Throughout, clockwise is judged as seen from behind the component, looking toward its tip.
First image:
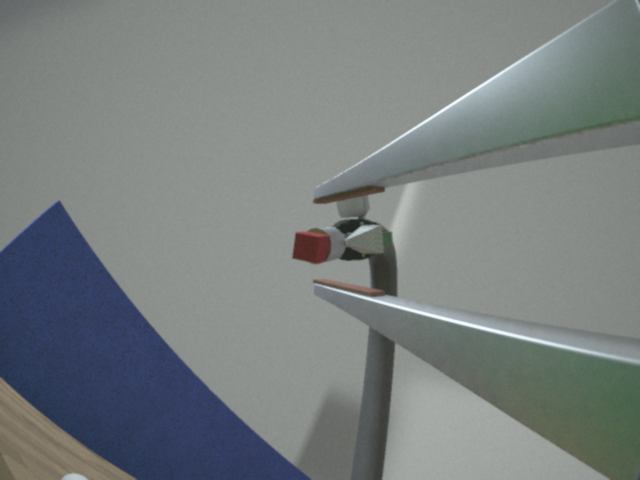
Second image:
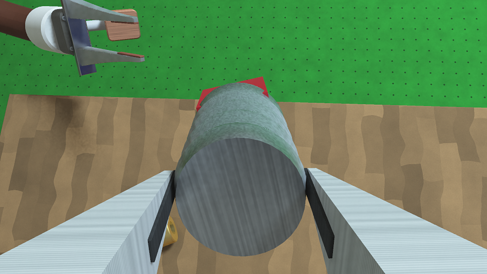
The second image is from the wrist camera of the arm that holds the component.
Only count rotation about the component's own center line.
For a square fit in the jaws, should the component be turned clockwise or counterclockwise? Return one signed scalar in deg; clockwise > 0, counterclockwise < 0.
12
